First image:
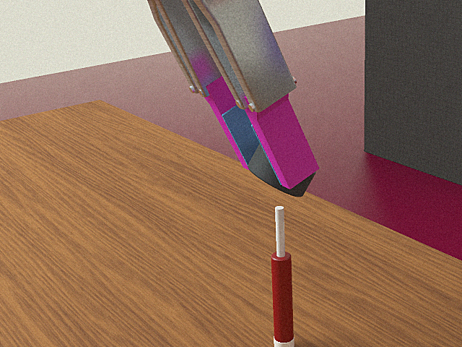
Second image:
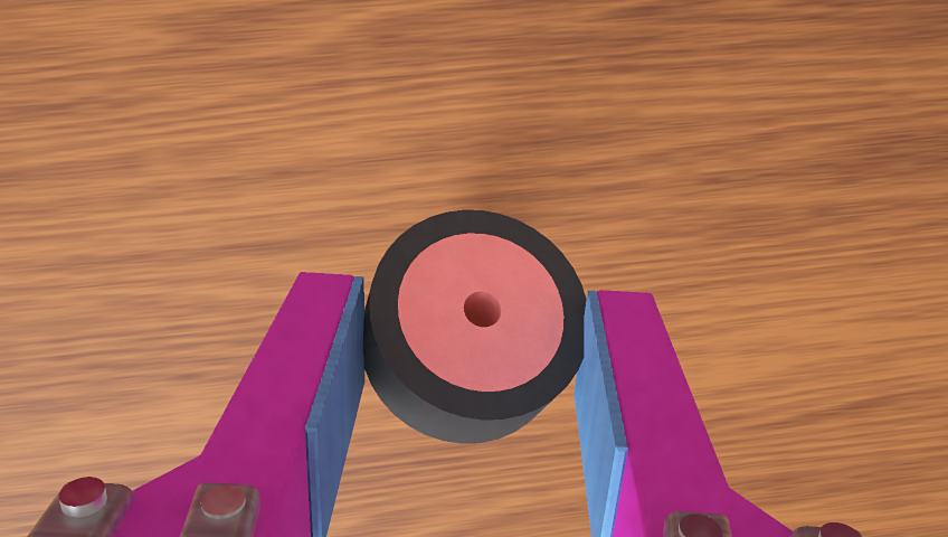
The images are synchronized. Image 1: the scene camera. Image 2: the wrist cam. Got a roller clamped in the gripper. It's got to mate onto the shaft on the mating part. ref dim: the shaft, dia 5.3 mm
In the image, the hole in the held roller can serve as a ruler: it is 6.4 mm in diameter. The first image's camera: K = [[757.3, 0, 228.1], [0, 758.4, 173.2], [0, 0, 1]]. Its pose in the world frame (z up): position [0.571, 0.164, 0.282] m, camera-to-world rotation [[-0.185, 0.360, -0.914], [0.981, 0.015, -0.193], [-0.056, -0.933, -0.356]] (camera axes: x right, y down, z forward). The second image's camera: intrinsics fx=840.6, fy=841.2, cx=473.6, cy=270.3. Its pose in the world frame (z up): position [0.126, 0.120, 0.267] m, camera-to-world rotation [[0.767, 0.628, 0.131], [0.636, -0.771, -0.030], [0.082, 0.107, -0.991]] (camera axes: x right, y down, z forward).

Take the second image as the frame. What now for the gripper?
Tilt the roller's tail end 8.4 deg to the left and 30.5 deg toward the bottom of the picture, pivoting on its leading end. Shift the roller 3.1 mm to the right and 0.7 mm toward the top of the picture. Then slide it straight on.

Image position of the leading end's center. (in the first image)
(274,181)

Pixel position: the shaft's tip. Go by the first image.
(279,207)

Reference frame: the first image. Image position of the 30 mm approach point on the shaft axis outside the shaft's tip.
(277,161)

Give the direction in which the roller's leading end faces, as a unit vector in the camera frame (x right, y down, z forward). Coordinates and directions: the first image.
[-0.47, 0.86, 0.20]

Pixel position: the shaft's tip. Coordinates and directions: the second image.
(471,324)

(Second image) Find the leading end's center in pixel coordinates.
(462,343)

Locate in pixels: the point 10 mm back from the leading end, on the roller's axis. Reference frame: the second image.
(473,323)

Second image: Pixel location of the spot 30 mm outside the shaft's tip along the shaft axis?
(485,354)

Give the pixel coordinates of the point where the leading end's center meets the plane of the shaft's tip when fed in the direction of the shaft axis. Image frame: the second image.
(456,327)

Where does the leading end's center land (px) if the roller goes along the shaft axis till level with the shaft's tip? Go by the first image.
(275,206)

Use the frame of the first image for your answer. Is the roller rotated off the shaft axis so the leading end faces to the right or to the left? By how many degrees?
30.5 deg left

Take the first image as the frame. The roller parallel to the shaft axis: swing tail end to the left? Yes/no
Yes

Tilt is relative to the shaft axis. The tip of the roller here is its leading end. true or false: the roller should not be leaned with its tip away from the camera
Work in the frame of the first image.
false

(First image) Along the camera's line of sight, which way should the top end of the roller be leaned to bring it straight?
Toward the camera

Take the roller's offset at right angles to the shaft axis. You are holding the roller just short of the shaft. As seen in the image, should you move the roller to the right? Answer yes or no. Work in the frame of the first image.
Yes

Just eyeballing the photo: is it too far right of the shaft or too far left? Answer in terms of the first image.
It's too far left.

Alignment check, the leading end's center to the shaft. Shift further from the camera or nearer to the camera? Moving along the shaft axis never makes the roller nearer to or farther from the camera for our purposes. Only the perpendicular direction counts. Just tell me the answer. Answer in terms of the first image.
Nearer
